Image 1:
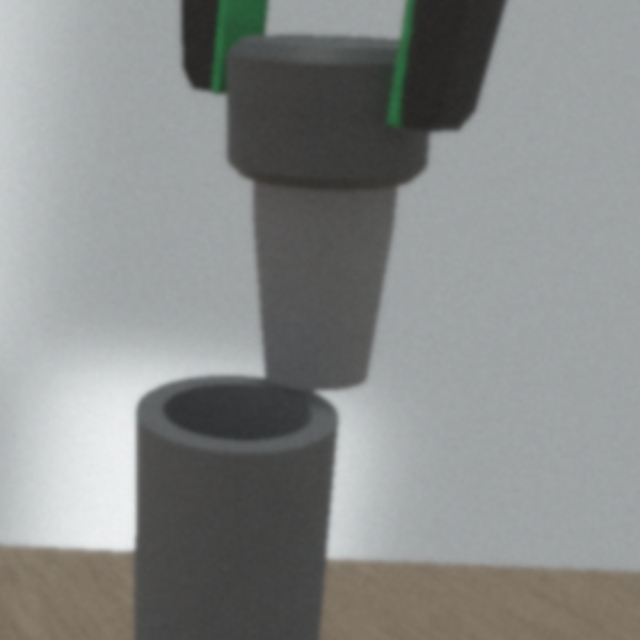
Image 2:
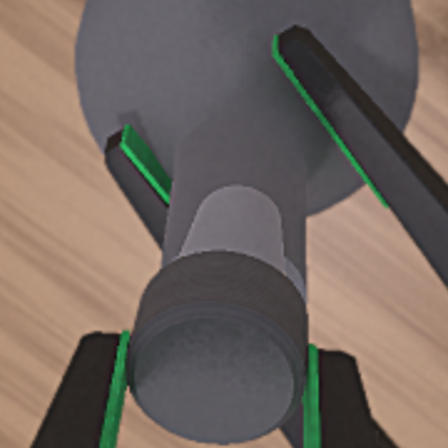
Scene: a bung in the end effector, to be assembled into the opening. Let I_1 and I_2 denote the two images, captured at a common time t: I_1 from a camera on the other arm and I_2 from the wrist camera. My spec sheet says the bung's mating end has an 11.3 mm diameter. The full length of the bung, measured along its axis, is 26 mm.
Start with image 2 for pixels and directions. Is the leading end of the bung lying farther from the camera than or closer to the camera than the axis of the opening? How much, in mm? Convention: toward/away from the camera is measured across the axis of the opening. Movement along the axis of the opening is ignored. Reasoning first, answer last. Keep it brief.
Image 2: tip at (238, 222), opening at (231, 299)
Image 1: tip at (315, 374), opening at (237, 410)
Let g be the gap along the axis, d the offset away from image 2's camera, and s the offset to the right in image 2
s ≈ 0.2 mm
In image 2 it looks -8.0 mm out along the axis: 0.6 g + 0.8 d = -8.0
In image 1 it looks 3.4 mm out along the axis: 0.93 g - 0.3 d - 0.23 s = 3.4
Solving: g = 0.4 mm, d = -10.3 mm
=> 10.3 mm closer

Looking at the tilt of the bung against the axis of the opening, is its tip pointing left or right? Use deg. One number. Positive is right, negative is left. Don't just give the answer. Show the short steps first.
Tip at (238, 222)
20 mm back along its center line: (220, 339)
If it were straight, that would be at (231, 344)
The difference has a component of 10.9 px left
At about 11.08 px/mm, that's 10.9 / 11.08 = 1.0 mm
Its rear end leans asin(1.0 / 20) = 3° that way, so its tip points right
=> 3

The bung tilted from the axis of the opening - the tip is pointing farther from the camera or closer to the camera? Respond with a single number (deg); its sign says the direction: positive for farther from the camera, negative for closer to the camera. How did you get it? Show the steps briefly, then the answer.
Tip at (238, 222)
20 mm back along its center line: (220, 339)
If it were straight, that would be at (231, 344)
The difference has a component of 4.1 px closer to the camera
At about 8.68 px/mm, that's 4.1 / 8.68 = 0.5 mm
Its rear end leans asin(0.5 / 20) = 1° that way, so its tip points farther from the camera
=> 1
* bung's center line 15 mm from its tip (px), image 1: (324, 193)
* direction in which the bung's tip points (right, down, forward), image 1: [-0.03, 0.90, 0.43]
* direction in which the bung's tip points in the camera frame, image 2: [0.08, -0.53, 0.84]
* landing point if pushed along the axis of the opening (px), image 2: (239, 220)
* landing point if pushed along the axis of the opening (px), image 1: (315, 379)

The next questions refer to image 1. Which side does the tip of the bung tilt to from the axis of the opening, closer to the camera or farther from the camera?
closer

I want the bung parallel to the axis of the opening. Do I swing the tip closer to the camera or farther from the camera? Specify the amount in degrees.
3 degrees farther
